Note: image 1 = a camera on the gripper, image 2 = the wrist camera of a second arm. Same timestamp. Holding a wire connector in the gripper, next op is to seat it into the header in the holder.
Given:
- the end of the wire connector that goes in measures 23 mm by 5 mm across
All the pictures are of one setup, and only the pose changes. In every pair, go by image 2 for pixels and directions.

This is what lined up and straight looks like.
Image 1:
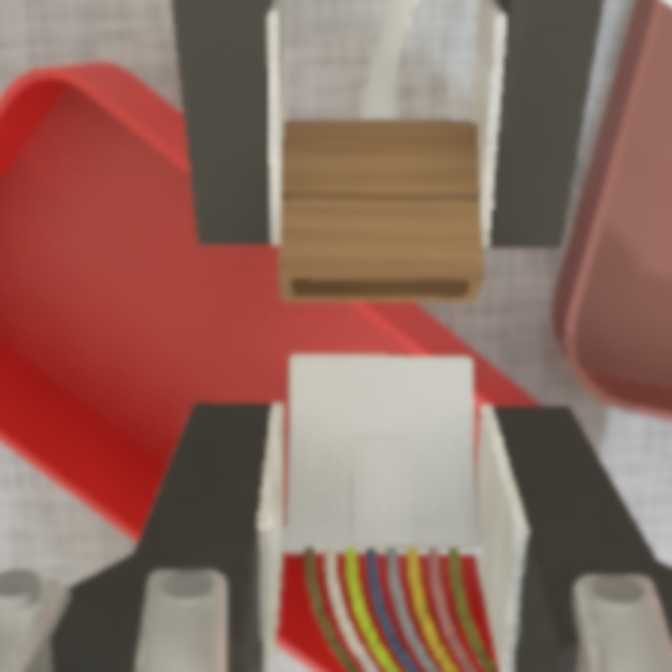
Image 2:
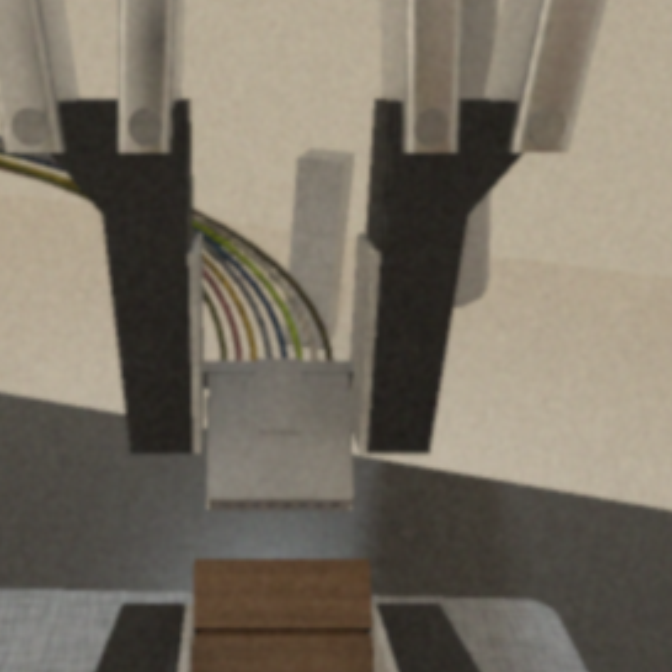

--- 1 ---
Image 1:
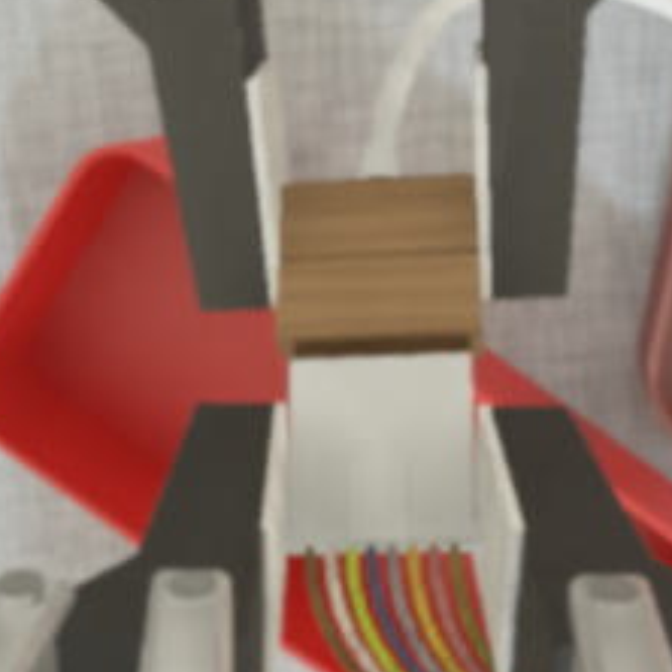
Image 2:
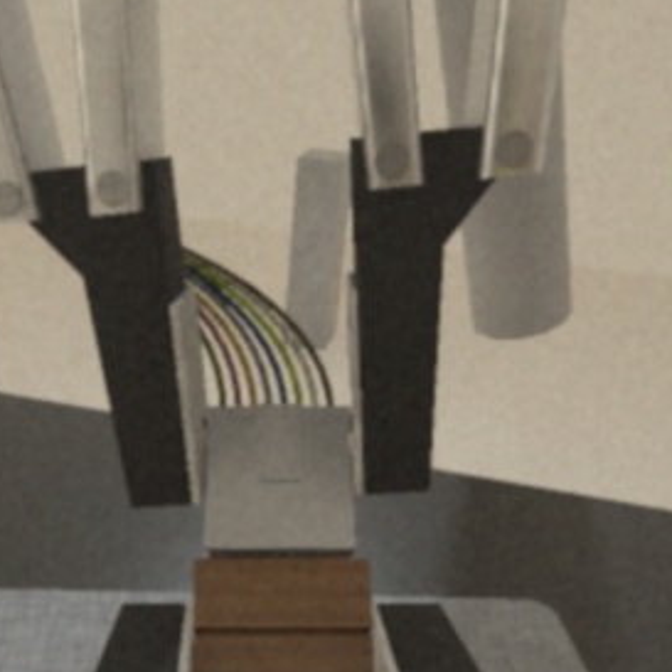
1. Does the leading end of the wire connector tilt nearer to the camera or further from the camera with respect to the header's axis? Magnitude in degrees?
0°
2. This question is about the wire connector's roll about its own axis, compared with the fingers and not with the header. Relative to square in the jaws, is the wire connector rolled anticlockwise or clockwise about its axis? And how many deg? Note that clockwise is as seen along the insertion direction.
7° anticlockwise
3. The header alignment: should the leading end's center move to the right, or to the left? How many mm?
0 mm
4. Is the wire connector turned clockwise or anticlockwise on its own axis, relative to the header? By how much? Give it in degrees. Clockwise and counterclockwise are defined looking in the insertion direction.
0°
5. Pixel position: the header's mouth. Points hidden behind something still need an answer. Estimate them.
(280, 567)
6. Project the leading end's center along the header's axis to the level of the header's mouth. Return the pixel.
(280, 568)
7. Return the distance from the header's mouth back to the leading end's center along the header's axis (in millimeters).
2

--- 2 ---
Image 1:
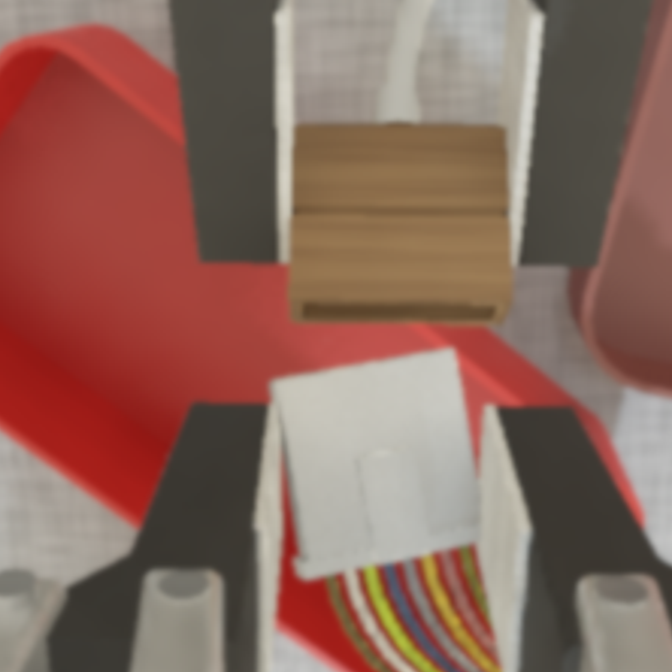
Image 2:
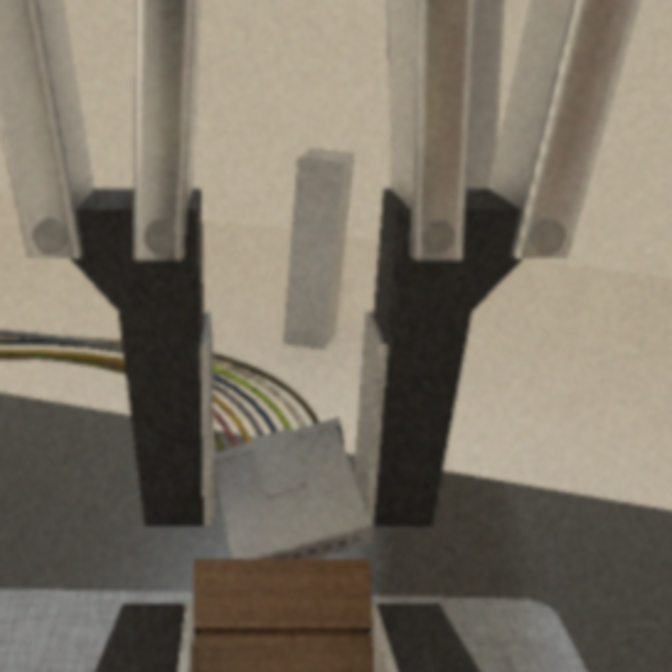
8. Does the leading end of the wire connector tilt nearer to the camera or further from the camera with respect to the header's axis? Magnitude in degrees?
17° nearer
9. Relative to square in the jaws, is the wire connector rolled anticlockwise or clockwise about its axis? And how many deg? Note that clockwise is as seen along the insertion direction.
12° clockwise
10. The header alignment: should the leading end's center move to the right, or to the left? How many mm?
4 mm left
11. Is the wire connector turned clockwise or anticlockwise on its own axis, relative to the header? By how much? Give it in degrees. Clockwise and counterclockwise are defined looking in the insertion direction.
10° clockwise
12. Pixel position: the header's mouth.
(280, 567)
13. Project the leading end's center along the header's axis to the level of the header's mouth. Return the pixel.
(305, 580)
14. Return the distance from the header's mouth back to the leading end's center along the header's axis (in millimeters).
5

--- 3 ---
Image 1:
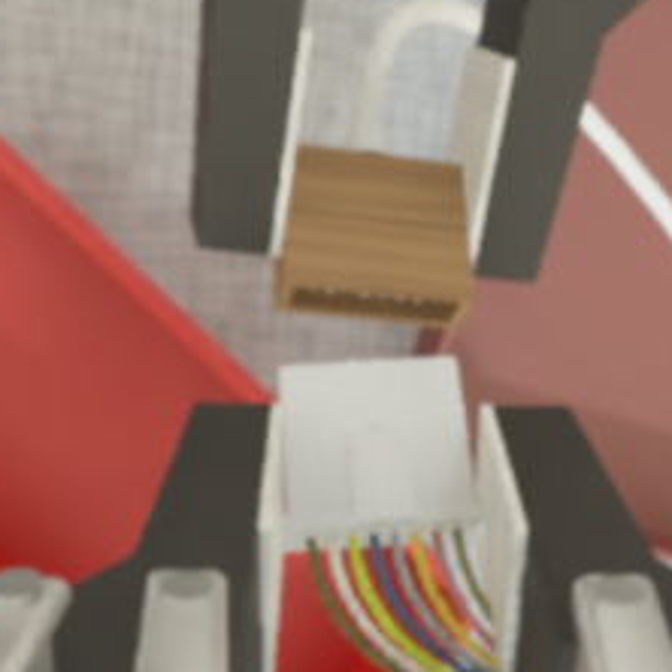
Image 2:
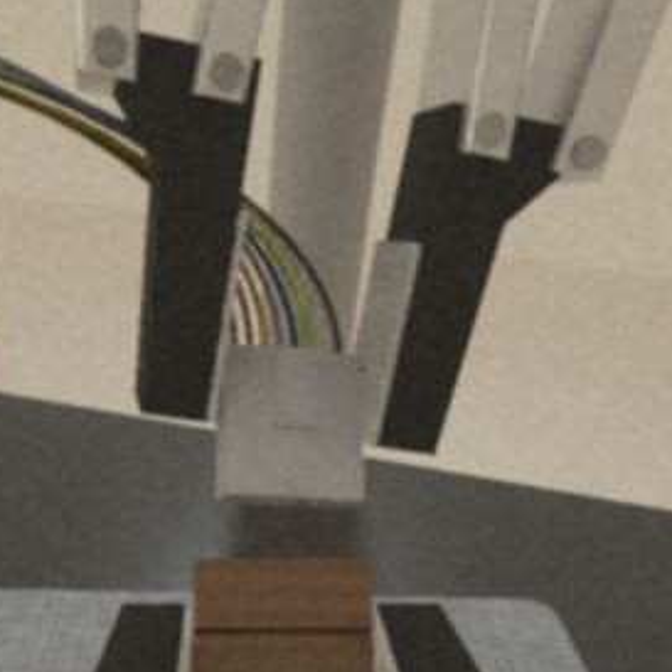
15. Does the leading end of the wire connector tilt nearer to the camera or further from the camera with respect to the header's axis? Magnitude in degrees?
8° further
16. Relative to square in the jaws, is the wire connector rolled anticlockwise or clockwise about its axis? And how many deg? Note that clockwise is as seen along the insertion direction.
1° anticlockwise
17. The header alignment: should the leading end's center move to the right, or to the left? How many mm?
2 mm left
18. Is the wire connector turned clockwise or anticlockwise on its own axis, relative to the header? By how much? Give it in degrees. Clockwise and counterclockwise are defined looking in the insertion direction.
13° anticlockwise
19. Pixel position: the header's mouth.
(280, 567)
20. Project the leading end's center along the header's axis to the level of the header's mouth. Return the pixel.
(292, 566)
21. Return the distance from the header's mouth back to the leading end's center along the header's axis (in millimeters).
11

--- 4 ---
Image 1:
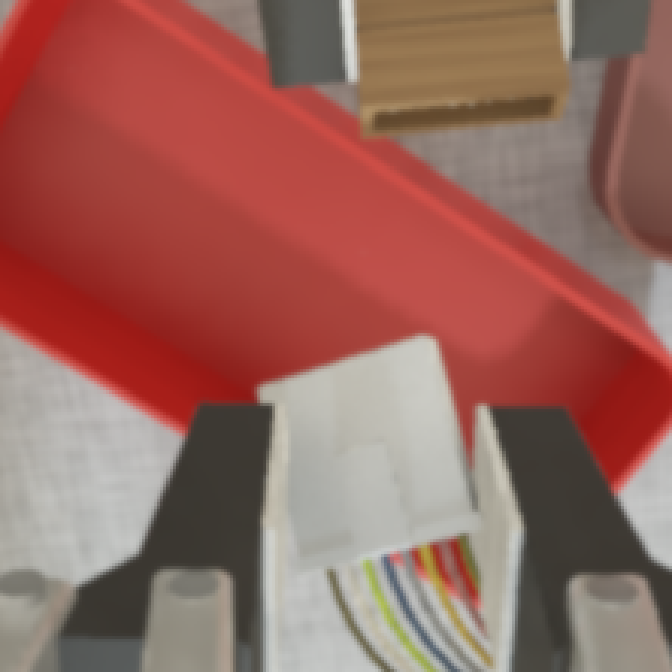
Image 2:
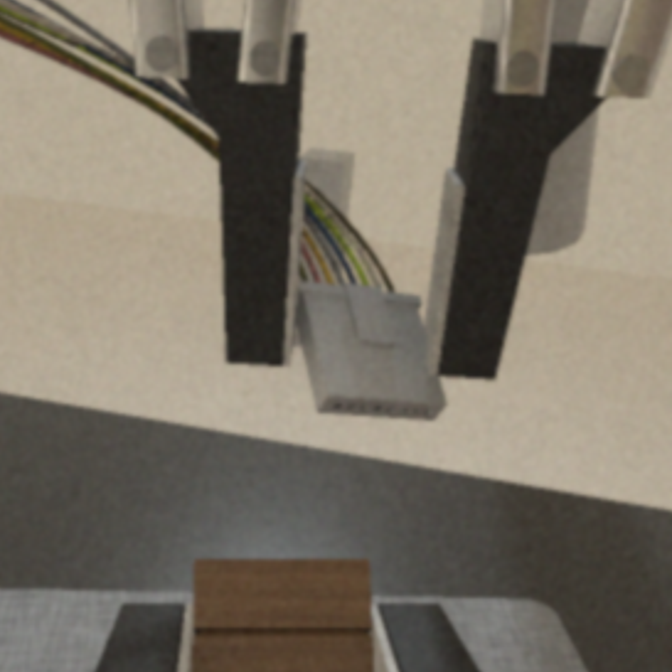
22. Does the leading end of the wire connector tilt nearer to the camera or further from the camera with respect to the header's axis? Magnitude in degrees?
6° nearer
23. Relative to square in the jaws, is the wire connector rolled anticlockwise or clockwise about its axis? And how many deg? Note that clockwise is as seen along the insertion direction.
20° anticlockwise
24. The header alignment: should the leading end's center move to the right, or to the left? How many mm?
17 mm left
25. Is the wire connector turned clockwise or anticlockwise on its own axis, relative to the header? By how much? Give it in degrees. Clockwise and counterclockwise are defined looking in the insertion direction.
19° anticlockwise
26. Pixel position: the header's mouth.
(280, 567)
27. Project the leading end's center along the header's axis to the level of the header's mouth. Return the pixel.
(392, 579)
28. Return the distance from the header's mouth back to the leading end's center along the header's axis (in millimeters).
30

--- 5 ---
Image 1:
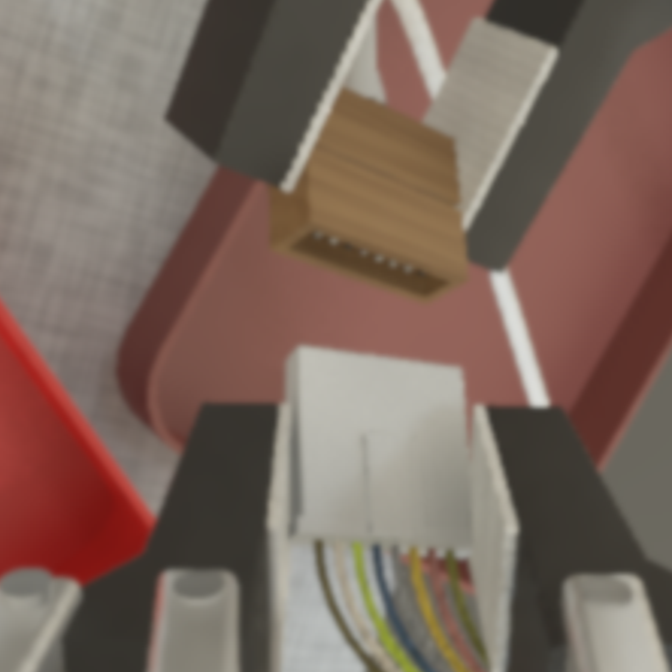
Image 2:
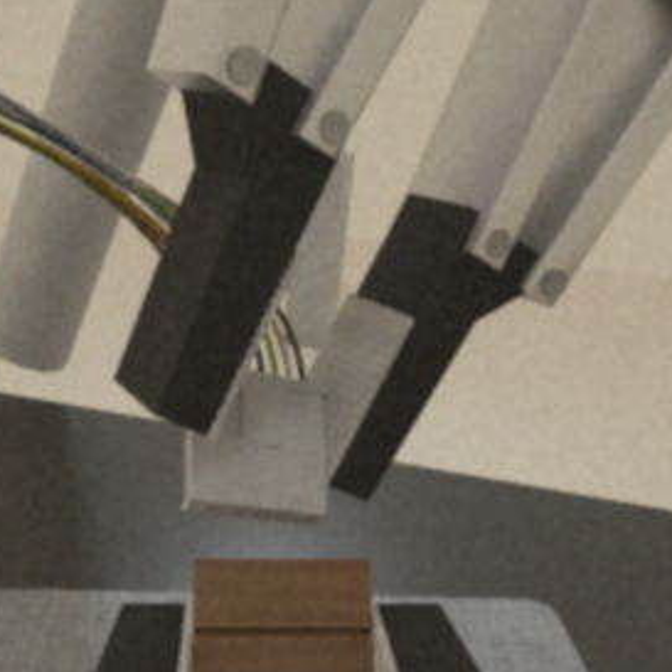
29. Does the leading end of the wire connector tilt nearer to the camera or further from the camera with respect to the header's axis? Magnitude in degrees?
0°
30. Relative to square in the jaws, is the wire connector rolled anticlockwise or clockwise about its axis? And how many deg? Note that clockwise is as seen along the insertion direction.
22° clockwise
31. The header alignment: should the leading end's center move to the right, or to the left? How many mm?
4 mm right
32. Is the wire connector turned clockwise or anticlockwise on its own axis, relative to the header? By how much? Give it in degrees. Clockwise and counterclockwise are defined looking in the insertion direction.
16° anticlockwise
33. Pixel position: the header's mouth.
(280, 567)
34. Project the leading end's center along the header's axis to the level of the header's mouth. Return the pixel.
(256, 578)
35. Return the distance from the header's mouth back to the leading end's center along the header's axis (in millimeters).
11
